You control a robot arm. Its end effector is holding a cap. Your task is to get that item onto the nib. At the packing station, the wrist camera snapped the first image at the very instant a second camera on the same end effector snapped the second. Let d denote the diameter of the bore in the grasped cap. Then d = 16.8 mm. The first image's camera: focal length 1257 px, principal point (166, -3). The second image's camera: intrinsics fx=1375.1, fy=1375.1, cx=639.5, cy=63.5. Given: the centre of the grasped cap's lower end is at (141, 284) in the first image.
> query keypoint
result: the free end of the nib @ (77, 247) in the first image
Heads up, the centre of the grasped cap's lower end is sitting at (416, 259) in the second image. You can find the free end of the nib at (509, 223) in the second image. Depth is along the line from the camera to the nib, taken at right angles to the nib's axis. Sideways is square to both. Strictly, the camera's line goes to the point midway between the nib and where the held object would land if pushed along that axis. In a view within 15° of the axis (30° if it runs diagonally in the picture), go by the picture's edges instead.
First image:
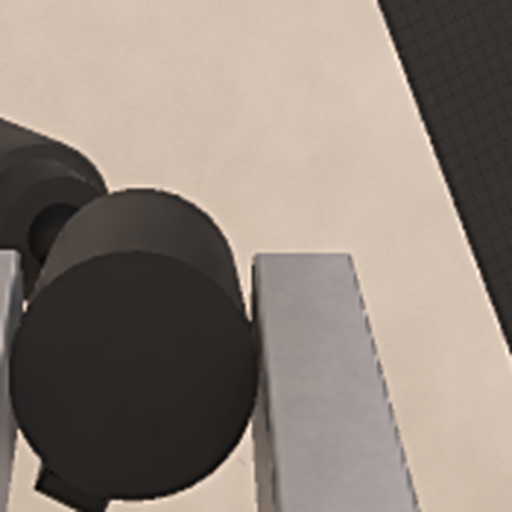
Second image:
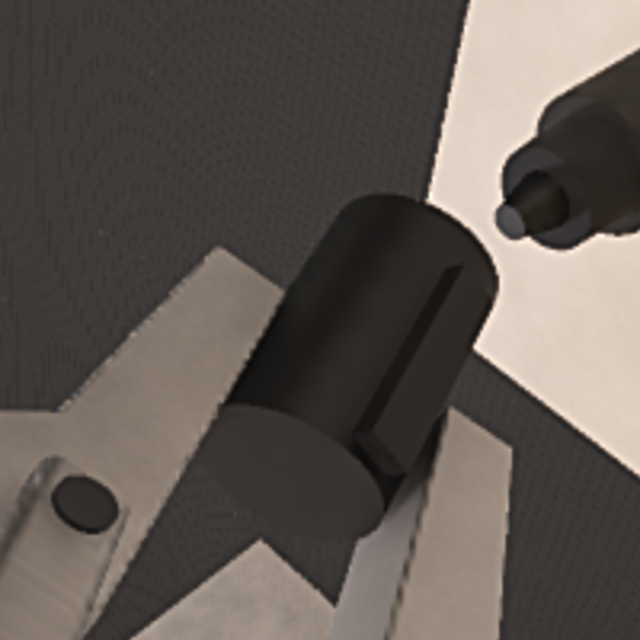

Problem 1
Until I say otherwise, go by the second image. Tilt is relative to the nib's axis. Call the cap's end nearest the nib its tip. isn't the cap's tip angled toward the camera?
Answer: no
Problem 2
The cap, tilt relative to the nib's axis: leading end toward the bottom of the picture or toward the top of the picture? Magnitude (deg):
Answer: Up, 21°
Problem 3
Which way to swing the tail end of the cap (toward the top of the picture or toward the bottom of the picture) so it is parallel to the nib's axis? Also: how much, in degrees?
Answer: Up, 21°
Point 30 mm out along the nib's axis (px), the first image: (177, 312)
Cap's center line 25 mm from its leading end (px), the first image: (134, 360)
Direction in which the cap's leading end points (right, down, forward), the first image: [0.00, -0.02, 1.00]
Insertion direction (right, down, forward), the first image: [-0.36, -0.01, 0.93]
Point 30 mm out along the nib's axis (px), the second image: (319, 349)
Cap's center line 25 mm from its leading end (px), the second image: (307, 442)
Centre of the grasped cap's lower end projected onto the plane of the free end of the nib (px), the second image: (502, 203)
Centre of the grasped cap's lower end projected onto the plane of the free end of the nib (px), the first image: (96, 255)
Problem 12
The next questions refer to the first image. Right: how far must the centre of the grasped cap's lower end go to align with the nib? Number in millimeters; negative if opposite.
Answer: -2.2
